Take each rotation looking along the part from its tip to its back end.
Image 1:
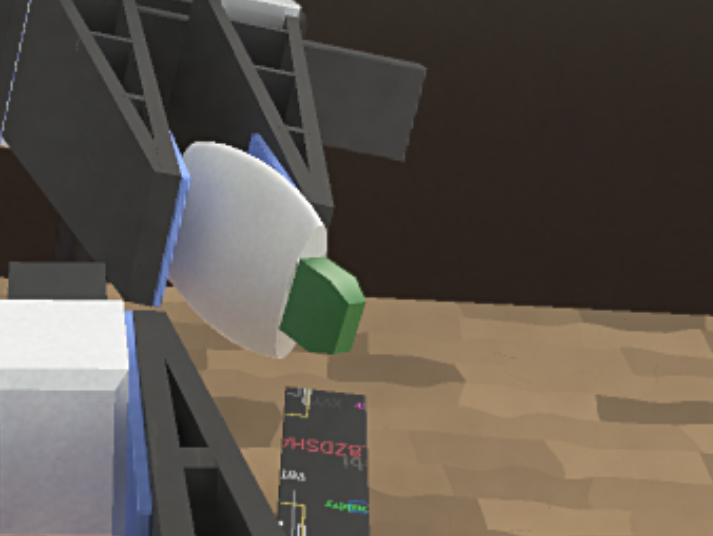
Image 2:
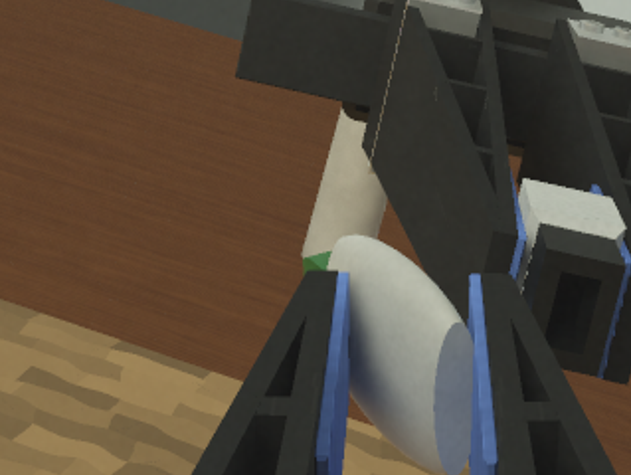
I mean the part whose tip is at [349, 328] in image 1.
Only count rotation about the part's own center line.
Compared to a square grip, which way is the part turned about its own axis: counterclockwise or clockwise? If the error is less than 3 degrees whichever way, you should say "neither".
neither
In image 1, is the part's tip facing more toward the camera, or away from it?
toward
